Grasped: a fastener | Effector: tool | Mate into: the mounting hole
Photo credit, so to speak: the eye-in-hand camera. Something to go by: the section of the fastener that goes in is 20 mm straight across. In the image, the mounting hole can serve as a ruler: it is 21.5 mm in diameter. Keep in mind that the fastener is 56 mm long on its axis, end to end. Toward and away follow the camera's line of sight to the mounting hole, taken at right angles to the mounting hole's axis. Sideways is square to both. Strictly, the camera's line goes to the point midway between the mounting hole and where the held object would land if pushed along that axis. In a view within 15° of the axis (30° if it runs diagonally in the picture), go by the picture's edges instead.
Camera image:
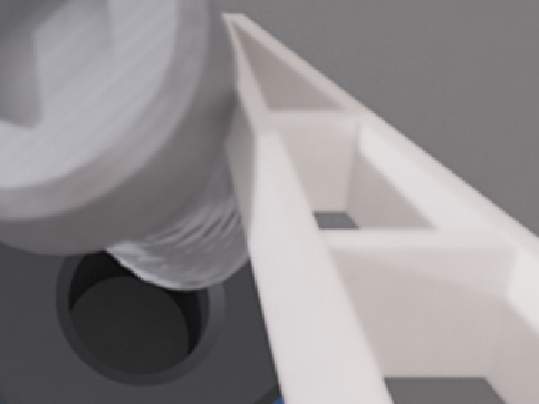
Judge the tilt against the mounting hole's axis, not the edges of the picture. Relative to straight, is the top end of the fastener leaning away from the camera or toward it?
It leans 9 degrees toward the camera.

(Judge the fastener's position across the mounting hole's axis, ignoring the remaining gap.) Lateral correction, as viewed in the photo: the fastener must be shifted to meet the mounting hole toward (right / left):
Left

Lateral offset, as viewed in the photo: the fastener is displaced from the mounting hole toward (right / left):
Right

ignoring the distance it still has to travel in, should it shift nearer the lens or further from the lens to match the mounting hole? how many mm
nearer the lens, 4.6 mm

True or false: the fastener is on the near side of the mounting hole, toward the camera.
False

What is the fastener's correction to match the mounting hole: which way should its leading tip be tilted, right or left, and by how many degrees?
Left, 19 degrees

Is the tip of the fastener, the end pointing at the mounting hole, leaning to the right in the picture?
Yes
